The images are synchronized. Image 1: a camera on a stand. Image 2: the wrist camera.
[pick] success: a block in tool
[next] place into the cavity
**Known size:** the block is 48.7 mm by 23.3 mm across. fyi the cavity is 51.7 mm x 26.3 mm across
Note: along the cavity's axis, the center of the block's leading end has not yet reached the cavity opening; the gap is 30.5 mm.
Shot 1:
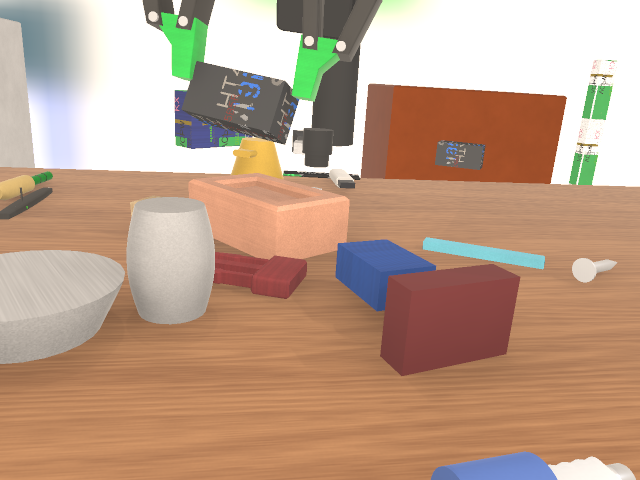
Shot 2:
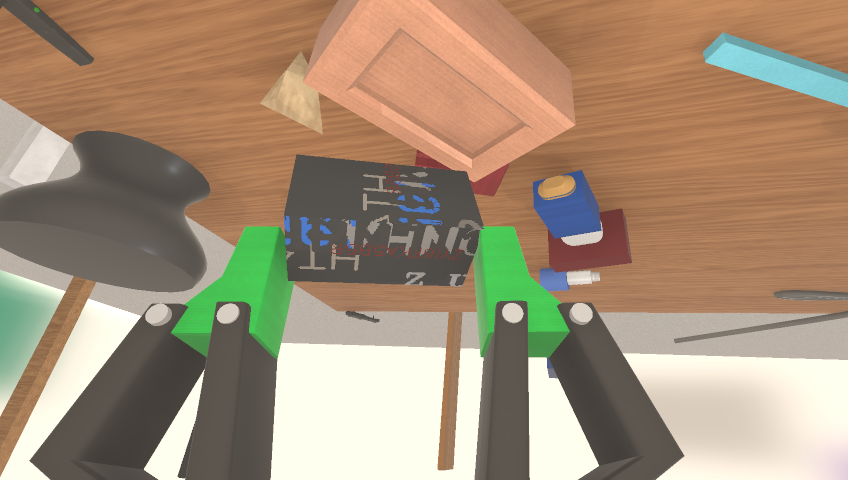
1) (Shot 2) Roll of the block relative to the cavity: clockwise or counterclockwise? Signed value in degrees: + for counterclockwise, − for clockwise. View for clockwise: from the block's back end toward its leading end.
27
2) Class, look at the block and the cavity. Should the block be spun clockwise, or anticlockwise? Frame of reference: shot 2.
clockwise
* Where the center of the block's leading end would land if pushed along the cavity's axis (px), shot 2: (394, 119)
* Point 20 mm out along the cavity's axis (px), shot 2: (437, 160)
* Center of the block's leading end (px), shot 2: (381, 195)
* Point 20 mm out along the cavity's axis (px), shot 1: (267, 149)
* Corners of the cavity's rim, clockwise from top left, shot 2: (401, 36), (526, 130), (472, 163), (353, 91)
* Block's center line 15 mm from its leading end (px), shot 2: (382, 228)
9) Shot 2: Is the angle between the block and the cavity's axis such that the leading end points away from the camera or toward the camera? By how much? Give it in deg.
20 degrees away
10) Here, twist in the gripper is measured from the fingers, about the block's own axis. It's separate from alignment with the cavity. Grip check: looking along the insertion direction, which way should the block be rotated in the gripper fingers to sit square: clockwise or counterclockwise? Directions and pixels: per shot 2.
Counterclockwise
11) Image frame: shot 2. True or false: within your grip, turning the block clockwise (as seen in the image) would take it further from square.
True
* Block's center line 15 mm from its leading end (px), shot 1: (243, 99)
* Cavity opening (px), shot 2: (442, 111)
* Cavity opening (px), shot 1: (266, 187)
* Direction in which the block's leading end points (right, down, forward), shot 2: [-0.12, -0.70, 0.70]
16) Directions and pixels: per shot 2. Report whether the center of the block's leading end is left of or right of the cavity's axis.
Left
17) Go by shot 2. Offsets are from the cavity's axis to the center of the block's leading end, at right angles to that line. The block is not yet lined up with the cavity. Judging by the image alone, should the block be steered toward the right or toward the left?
Toward the right
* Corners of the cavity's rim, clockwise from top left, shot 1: (218, 181), (256, 177), (318, 194), (278, 200)
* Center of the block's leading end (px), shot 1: (234, 127)
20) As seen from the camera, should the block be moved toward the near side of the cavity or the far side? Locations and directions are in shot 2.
near
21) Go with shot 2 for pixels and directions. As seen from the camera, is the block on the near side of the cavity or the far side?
far
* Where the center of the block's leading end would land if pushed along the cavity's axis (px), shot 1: (233, 187)
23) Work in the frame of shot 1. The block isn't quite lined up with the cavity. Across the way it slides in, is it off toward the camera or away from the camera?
toward
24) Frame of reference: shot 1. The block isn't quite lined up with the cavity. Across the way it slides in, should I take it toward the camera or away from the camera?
away
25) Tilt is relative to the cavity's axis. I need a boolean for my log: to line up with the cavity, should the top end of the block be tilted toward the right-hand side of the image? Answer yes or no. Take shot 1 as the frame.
no
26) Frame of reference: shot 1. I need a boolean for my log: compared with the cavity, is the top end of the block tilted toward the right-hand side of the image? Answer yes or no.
yes
